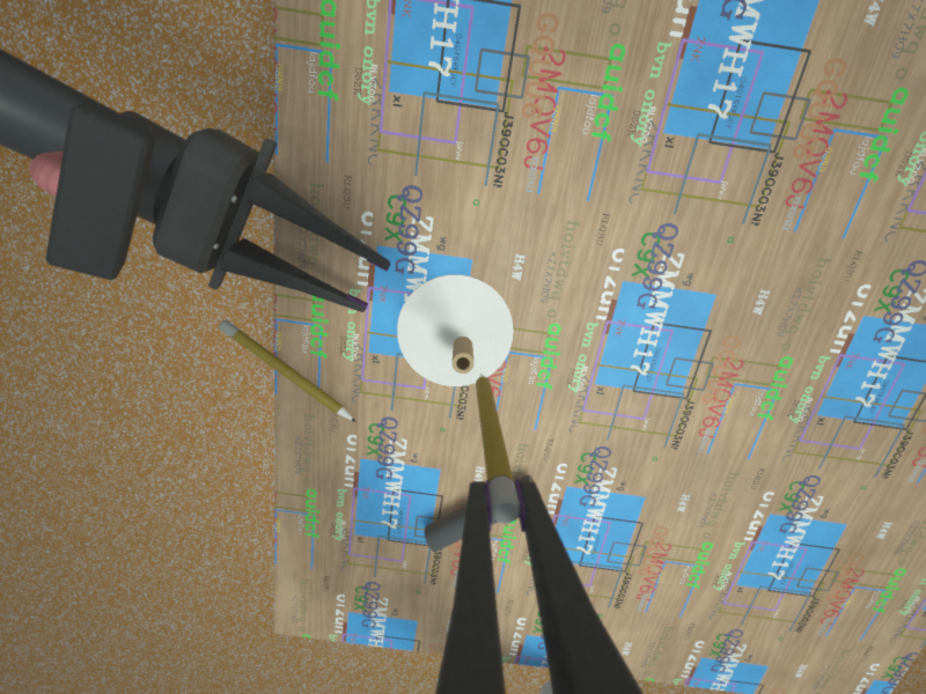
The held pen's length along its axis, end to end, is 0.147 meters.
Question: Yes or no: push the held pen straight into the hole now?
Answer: No. Swing the held pen's tail end 4° farther from the camera, pivoting on its leading end. Shift the held pen 13.0 mm left and 2.2 mm farther from the camera. Then slide it straight in.
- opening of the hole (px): (463, 363)
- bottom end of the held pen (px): (481, 374)
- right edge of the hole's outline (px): (469, 363)
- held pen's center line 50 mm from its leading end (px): (486, 401)
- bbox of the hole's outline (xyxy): [456, 357, 469, 370]
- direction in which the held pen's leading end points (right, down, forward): [0.02, -0.22, 0.97]
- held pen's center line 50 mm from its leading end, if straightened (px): (485, 407)
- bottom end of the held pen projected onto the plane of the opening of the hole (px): (479, 360)
